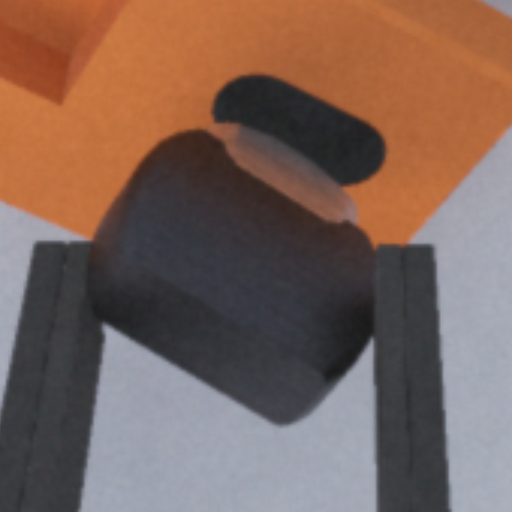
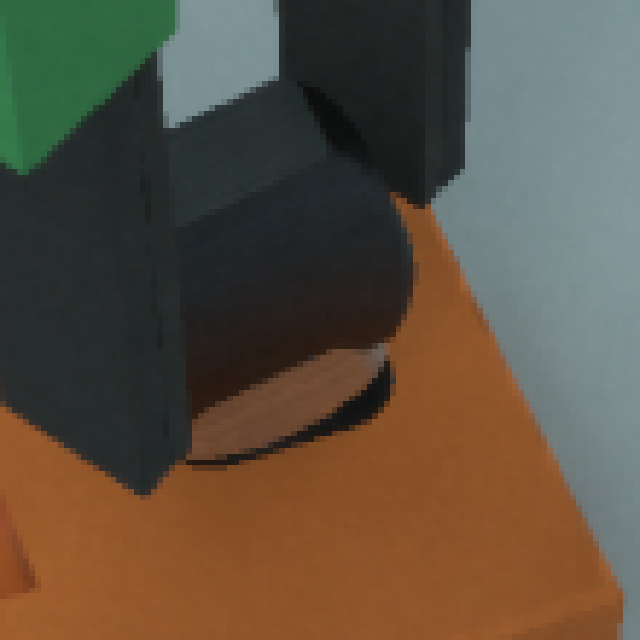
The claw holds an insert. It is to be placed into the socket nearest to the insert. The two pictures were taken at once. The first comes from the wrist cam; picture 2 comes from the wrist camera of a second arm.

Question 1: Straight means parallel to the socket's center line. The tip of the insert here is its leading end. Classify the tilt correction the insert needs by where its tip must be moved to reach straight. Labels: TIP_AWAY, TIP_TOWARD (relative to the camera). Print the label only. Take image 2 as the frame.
TIP_TOWARD
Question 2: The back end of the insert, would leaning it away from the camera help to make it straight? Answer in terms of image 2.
Yes
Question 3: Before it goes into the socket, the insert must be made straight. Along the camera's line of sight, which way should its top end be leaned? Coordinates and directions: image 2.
Away from the camera
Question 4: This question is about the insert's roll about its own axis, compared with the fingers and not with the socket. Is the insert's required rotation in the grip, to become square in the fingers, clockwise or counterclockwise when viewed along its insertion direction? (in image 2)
Counterclockwise
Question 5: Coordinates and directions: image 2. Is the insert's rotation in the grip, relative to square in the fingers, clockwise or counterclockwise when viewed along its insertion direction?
Clockwise
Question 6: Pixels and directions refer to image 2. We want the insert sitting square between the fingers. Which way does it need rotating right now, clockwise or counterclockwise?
It needs rotating counterclockwise, by 31°.
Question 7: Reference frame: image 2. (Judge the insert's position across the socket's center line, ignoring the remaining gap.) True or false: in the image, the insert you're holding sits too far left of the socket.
False
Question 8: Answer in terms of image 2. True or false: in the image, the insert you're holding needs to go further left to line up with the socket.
True
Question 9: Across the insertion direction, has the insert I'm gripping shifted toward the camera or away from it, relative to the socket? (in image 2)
It has shifted toward the camera.
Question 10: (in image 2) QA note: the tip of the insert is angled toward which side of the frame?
Right
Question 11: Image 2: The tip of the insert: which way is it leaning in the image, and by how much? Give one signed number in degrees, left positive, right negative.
-13°
